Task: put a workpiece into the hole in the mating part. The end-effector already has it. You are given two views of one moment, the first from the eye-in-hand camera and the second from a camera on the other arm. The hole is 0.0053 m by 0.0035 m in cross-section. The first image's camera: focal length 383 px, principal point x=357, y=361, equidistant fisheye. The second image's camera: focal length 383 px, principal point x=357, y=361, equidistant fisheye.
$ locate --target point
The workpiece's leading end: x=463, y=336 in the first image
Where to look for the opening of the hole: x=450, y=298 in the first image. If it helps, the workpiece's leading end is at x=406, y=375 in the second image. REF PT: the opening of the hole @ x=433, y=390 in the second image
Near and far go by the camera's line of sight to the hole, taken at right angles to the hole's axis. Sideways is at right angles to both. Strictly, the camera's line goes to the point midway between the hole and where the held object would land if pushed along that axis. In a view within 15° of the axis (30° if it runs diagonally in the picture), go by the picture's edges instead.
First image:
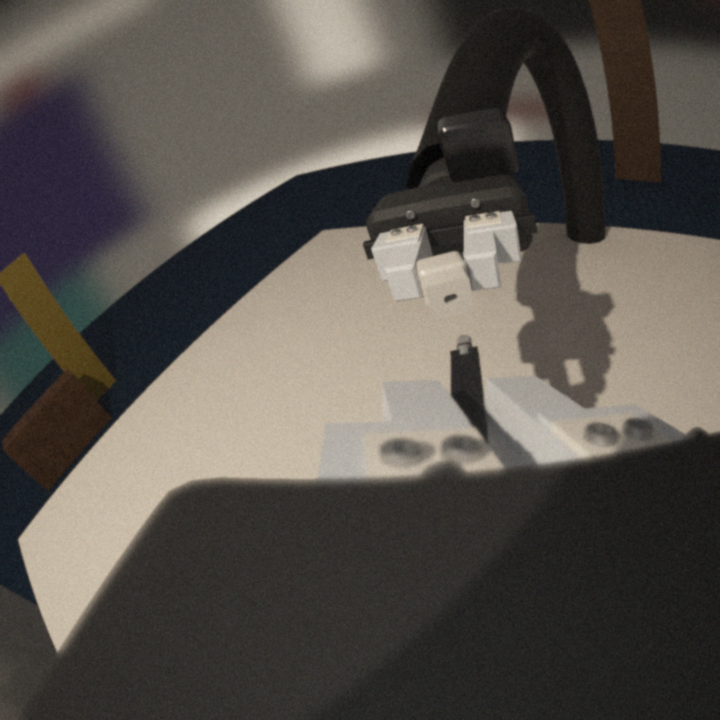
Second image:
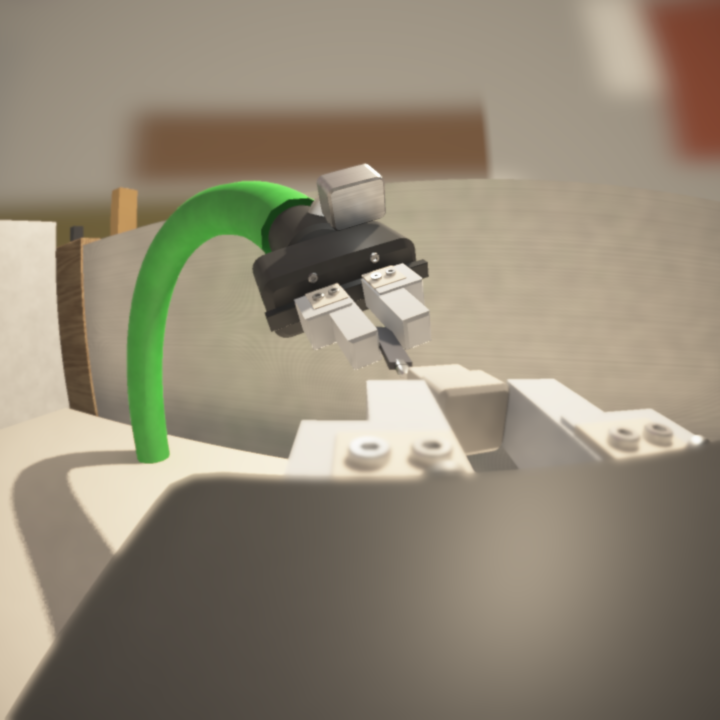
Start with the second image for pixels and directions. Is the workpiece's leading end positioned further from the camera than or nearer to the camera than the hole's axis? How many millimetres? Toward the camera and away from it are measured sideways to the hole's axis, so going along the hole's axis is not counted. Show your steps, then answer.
The second image: leading end at x=406, y=375, hole at x=433, y=390
The first image: leading end at x=463, y=336, hole at x=450, y=298
Let g be the gap along the axis, d the offset away from the second image's camera, and s the offset downward in the second image
s ≈ 1.6 mm
In the second image it looks 10.0 mm out along the axis: 0.51 g - 0.86 d + 0.01 s = 10.0
In the first image it looks 12.6 mm out along the axis: 0.48 g + 0.47 d + 0.74 s = 12.6
Solving: g = 22.2 mm, d = 1.6 mm
Answer: 1.6 mm further

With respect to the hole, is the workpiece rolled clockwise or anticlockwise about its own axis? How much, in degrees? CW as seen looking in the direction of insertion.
1 degree anticlockwise

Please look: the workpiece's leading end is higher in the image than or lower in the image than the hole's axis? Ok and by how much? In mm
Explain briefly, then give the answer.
Leading end at x=406, y=375, hole at x=433, y=390
Gap along the axis ≈ 22.2 mm
Pushed straight in, it lands at x=433, y=397
Its miss has a component of 5.9 px toward the bottom of the picture
Scale that way ≈ 3.6 px/mm
Offset = 5.9 / 3.6 = 1.6 mm
Answer: 1.6 mm lower

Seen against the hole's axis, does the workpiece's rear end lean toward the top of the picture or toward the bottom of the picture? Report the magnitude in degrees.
9 degrees up

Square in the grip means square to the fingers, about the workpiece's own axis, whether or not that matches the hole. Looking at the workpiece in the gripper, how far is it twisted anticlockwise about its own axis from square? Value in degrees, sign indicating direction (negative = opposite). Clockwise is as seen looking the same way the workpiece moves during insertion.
18

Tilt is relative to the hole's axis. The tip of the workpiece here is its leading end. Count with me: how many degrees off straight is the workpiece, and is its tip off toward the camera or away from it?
3 degrees, toward the camera.

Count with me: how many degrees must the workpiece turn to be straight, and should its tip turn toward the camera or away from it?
3 degrees, away from the camera.
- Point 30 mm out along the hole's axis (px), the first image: x=467, y=345
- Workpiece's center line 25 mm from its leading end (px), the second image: x=393, y=352
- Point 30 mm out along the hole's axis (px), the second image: x=398, y=363
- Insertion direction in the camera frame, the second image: [0.22, 0.24, -0.94]
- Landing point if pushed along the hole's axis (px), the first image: x=451, y=304

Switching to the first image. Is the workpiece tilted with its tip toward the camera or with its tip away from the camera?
It's tilted 6° with its tip away from the camera.

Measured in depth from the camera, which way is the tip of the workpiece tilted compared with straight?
Away from the camera
